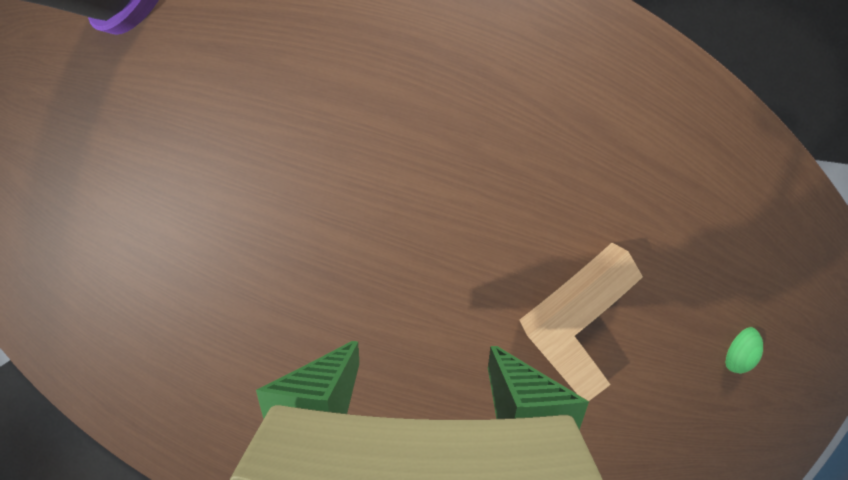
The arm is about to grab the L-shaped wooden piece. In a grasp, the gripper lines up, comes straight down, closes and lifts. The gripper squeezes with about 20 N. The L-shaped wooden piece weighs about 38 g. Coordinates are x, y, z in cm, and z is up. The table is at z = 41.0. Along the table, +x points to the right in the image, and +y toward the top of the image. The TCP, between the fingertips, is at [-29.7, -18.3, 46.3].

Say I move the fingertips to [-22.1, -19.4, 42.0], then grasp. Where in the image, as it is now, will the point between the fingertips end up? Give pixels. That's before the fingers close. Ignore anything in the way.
[543, 331]

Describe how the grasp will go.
It's held firmly, and lifts cleanly.
